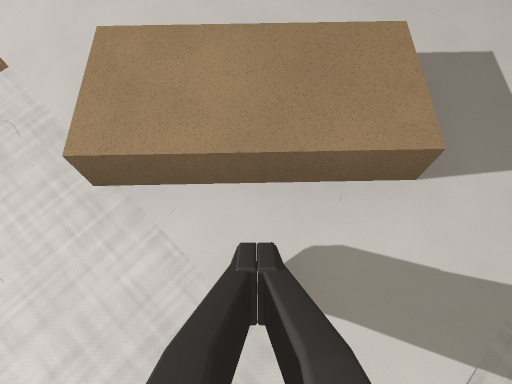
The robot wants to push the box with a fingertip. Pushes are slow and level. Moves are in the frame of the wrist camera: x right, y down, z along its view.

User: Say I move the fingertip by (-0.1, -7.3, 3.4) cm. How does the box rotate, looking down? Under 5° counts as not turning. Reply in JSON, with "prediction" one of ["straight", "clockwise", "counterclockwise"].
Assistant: {"prediction": "straight"}
